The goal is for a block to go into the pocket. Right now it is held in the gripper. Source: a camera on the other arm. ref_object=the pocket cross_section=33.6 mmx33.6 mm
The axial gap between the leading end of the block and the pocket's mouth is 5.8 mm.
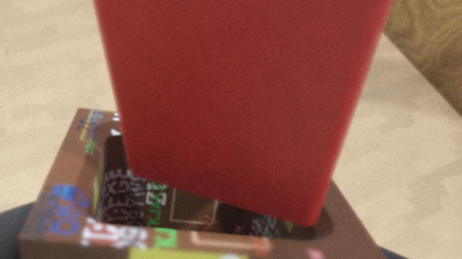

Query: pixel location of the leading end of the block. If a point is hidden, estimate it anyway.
(247, 138)
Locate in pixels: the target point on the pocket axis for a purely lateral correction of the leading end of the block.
(204, 135)
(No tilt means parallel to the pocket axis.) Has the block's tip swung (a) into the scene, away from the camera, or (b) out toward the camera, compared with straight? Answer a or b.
a
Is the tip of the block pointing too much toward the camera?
No
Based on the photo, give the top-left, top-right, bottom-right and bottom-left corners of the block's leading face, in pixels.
(201, 72), (352, 103), (308, 226), (133, 175)
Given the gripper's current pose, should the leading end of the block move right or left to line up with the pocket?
left
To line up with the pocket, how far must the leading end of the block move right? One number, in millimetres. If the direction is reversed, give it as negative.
-6.7
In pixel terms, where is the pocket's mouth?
(199, 169)
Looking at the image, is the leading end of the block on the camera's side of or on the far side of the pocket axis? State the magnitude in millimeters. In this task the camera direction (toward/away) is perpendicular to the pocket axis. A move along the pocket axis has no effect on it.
far side, 2.2 mm
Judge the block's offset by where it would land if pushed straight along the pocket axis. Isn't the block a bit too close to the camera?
No
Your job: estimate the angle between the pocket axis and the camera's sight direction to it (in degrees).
65 degrees
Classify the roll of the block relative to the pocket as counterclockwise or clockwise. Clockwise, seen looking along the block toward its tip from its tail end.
clockwise
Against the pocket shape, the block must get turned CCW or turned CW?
CCW
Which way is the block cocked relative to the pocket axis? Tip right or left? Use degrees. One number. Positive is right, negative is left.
7
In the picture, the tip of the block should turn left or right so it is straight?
left
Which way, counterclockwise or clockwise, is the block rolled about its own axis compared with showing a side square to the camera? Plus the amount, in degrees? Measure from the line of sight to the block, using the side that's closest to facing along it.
clockwise, 16 degrees
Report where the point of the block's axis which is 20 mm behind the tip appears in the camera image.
(258, 13)
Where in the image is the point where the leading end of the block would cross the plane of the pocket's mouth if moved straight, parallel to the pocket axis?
(239, 170)
